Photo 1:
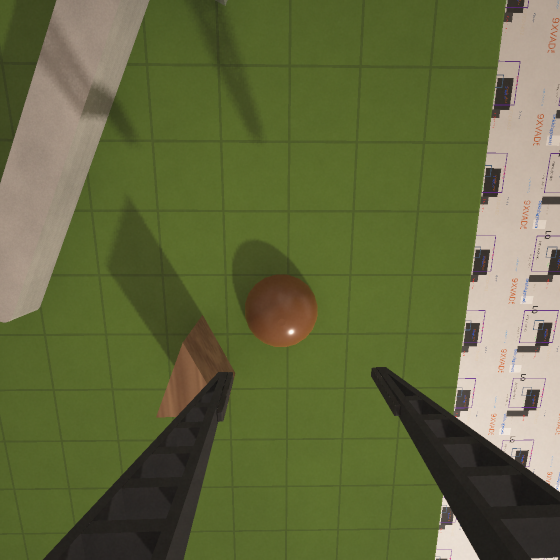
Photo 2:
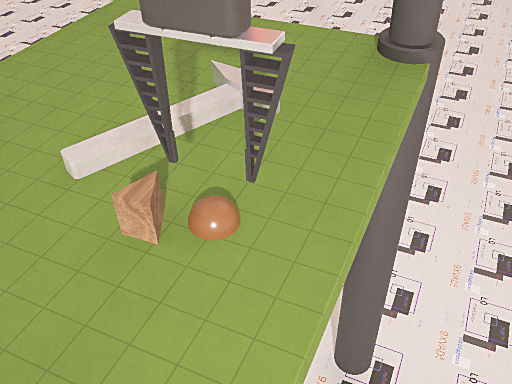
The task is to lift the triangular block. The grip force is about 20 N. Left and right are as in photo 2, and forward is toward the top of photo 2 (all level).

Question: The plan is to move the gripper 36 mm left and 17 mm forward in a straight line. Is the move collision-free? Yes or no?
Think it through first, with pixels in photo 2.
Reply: Path of the gripper's tip: (211, 170) to (167, 158)
Height above the table: 66 mm to 66 mm
Nothing is in the way.
Answer: Yes
